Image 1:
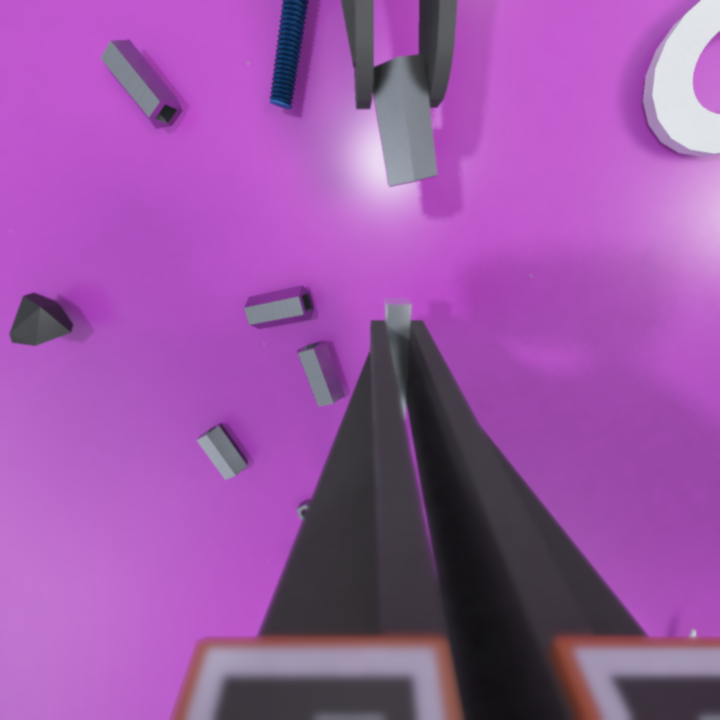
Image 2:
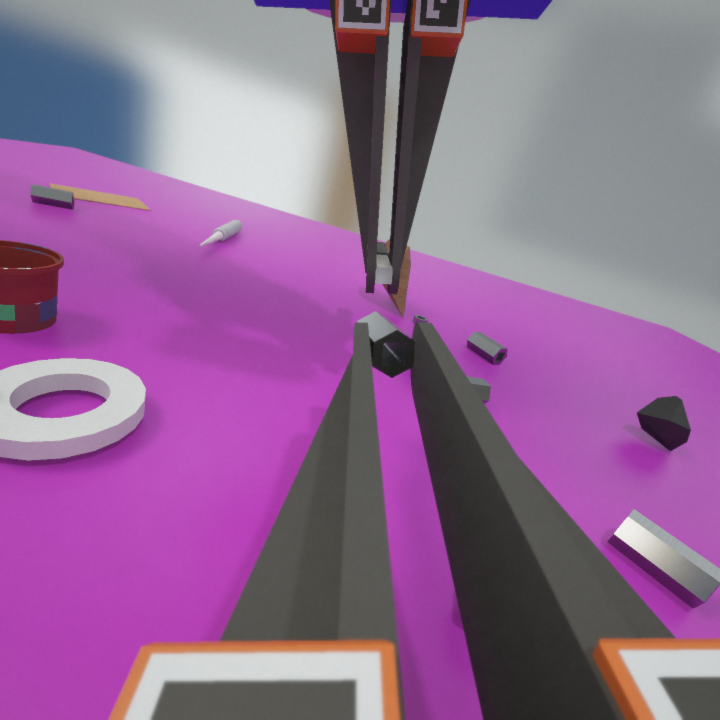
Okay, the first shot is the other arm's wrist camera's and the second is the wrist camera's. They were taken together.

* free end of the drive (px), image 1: [397, 301]
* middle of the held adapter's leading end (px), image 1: [411, 181]
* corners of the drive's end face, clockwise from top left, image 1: [384, 298], [409, 298], [412, 304], [386, 304]
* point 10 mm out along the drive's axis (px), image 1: [399, 260]
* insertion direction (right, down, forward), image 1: [0.00, 0.92, 0.39]
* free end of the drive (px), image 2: [384, 275]
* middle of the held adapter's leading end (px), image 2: [373, 331]
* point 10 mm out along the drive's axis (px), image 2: [385, 280]
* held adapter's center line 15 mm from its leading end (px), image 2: [385, 344]
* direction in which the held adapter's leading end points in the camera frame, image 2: [-0.20, -0.33, 0.92]
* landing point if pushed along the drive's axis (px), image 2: [372, 309]
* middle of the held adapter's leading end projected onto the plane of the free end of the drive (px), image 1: [406, 289]
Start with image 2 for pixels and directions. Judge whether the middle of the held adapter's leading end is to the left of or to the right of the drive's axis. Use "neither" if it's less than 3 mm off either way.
left
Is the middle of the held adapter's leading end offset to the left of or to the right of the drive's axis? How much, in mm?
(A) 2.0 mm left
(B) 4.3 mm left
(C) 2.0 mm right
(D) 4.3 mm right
B
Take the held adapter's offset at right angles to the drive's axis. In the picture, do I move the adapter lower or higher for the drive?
Move it higher in the picture.
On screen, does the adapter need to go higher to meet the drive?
Yes
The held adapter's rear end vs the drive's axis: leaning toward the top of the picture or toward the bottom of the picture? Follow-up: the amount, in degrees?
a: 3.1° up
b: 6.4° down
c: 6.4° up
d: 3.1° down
a
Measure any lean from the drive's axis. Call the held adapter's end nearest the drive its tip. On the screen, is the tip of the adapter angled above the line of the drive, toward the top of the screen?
No
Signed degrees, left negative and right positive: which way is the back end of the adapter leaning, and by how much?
+12.3°
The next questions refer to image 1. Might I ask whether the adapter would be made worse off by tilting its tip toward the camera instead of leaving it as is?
No
